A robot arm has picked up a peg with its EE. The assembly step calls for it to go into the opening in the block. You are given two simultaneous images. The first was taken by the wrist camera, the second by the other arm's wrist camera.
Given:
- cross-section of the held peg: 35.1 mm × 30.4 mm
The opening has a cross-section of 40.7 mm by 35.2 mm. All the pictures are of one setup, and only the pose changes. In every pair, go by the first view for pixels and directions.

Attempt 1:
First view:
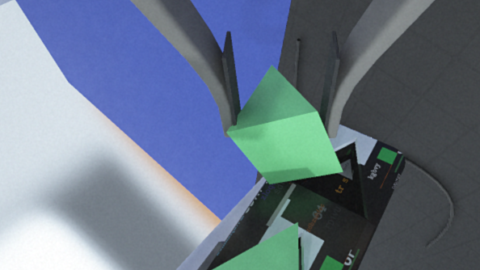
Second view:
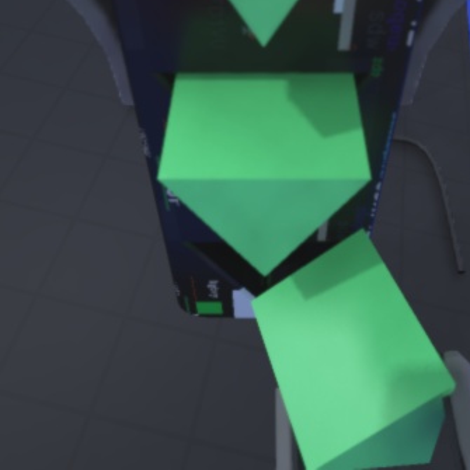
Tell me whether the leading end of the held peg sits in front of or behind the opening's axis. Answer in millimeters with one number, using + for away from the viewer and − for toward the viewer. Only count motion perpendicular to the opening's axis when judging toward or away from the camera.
3.3

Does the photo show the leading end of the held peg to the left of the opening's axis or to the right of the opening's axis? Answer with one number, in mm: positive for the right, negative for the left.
-15.4

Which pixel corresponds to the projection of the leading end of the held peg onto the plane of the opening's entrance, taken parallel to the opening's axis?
(304, 165)

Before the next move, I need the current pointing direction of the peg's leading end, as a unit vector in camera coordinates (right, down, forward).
[0.37, 0.53, 0.76]

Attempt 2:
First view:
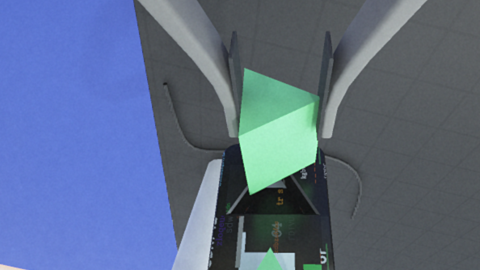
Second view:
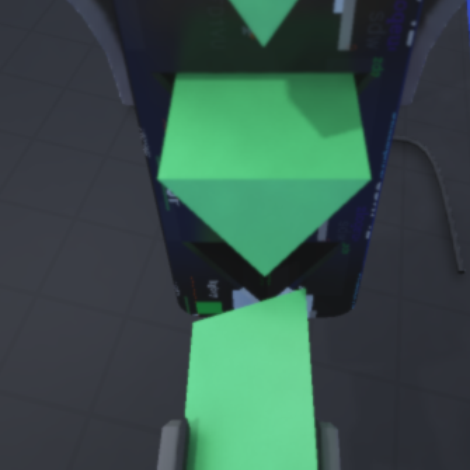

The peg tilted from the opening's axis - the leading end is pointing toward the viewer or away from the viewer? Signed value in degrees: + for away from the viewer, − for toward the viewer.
0

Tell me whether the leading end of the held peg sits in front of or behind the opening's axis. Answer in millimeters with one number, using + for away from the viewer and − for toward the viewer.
9.4

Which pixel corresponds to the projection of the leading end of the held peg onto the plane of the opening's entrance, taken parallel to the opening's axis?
(273, 174)

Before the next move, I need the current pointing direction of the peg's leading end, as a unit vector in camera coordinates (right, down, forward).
[0.03, 0.58, 0.82]

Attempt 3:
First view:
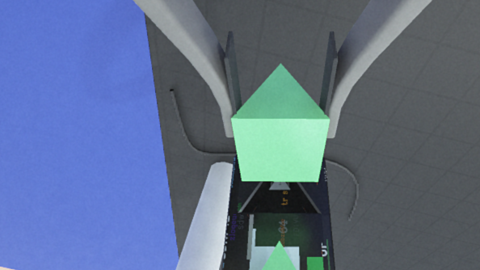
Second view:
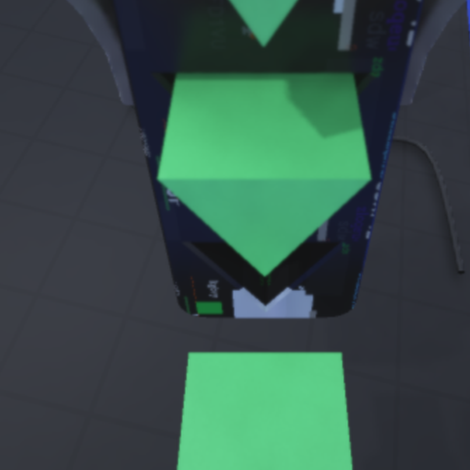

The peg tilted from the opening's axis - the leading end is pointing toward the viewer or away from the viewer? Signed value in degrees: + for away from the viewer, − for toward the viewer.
0

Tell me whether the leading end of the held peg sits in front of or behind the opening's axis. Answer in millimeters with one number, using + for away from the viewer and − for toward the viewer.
0.0

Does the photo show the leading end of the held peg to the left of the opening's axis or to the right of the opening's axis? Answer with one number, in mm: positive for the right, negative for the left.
0.0

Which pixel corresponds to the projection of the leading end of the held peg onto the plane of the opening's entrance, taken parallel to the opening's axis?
(279, 191)

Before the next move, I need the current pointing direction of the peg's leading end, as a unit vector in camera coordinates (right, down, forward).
[0.01, 0.59, 0.81]
